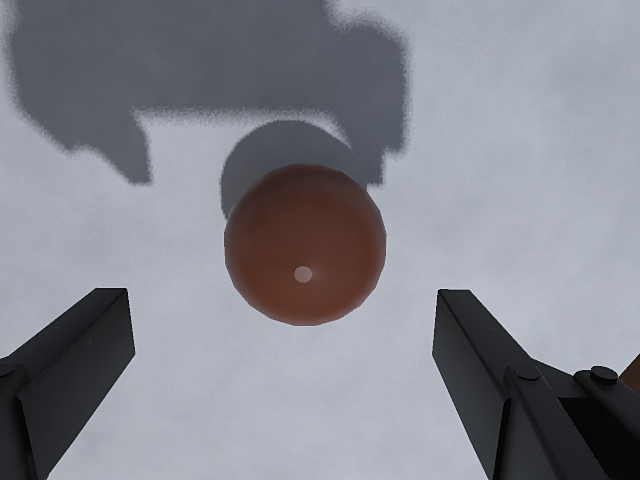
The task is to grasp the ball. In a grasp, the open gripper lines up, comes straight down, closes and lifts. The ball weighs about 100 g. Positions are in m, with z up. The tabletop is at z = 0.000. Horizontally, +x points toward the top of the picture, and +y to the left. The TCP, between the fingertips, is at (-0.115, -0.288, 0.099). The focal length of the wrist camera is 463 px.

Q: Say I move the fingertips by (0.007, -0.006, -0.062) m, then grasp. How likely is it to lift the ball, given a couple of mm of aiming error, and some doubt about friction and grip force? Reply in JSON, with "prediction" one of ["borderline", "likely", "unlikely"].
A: {"prediction": "likely"}
